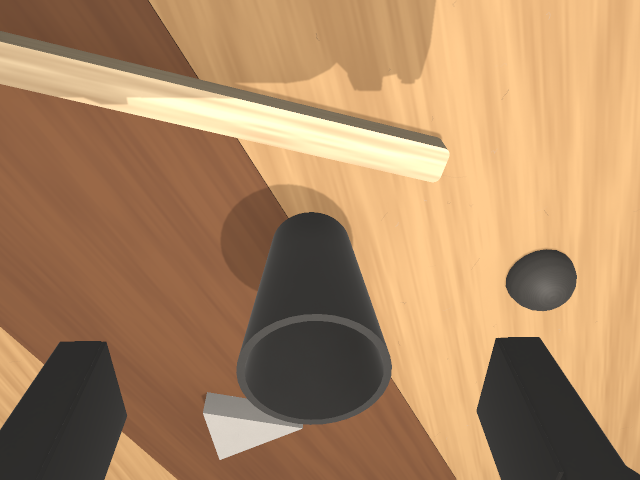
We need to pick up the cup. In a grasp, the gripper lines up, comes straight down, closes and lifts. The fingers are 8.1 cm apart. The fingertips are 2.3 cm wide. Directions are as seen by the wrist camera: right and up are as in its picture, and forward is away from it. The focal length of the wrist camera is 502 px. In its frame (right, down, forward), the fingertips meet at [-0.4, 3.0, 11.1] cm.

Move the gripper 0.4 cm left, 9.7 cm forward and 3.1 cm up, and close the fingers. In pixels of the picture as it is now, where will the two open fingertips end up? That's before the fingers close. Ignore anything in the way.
[203, 239] and [399, 238]

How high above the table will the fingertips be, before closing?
7.6 cm

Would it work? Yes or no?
No

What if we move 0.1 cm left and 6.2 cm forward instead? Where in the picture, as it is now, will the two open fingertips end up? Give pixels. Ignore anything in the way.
[188, 329] and [424, 327]

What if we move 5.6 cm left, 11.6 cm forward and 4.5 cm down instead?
[97, 407] and [278, 405]
